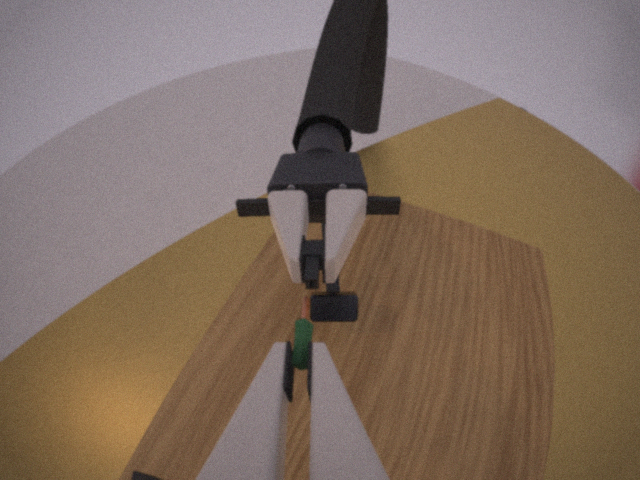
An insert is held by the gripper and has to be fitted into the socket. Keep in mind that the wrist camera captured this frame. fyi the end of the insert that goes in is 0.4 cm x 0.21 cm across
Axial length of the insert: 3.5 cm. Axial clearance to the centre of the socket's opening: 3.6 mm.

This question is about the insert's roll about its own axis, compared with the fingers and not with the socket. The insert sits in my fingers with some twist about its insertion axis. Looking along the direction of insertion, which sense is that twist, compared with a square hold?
Counterclockwise

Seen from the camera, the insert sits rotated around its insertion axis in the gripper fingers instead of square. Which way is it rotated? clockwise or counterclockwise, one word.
counterclockwise

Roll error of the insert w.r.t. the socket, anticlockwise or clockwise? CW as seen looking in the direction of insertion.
anticlockwise

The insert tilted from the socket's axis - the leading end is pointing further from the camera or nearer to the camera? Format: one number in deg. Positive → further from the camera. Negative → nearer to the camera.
-2

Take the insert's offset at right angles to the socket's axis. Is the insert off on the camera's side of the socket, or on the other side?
the other side

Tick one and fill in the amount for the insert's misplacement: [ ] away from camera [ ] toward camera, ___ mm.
Away from camera, 6 mm

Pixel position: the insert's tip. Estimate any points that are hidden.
(306, 298)

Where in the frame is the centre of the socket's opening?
(311, 284)

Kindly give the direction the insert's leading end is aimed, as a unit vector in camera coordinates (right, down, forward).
[0.04, -0.64, 0.77]

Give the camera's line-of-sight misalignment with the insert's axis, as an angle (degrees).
52°

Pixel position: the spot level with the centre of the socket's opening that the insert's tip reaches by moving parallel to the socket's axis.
(307, 292)

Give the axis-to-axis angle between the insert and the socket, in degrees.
2°
